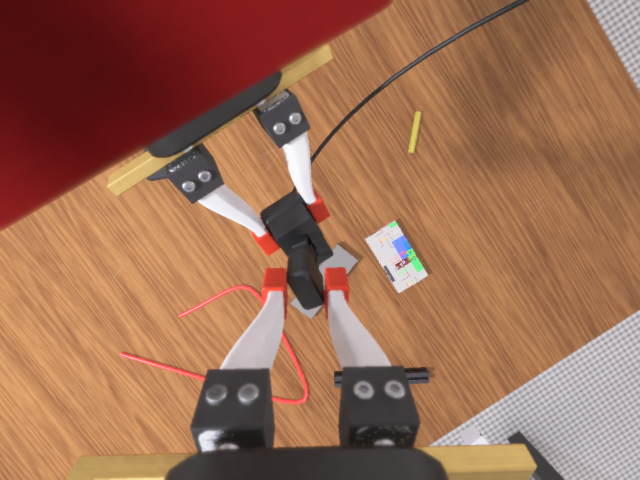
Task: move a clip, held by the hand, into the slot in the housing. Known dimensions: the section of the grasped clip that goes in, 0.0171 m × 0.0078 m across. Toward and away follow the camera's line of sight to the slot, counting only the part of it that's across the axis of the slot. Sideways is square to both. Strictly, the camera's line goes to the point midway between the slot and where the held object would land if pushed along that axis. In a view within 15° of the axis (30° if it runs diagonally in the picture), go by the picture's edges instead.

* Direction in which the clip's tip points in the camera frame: [-0.03, -0.50, 0.86]
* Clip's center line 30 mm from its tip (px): (306, 284)
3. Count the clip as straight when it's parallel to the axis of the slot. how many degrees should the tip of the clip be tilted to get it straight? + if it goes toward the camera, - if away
+13.6°
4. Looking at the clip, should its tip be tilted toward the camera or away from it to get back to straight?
toward
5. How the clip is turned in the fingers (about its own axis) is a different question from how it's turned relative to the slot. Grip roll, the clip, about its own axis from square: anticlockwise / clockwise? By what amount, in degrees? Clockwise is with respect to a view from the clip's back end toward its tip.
Anticlockwise, 24.4°
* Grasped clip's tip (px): (305, 249)
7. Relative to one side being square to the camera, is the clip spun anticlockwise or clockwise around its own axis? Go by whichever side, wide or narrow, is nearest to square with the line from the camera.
Anticlockwise
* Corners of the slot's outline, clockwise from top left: (292, 241), (306, 232), (320, 253), (306, 262)
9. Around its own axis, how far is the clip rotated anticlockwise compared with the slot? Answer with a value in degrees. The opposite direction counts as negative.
-2.9
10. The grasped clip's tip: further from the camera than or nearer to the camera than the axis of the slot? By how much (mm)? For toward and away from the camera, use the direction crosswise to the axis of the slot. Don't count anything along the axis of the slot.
Nearer, 2.3 mm
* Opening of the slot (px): (306, 248)
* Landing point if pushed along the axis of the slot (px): (303, 245)
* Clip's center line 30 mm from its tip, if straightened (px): (328, 286)
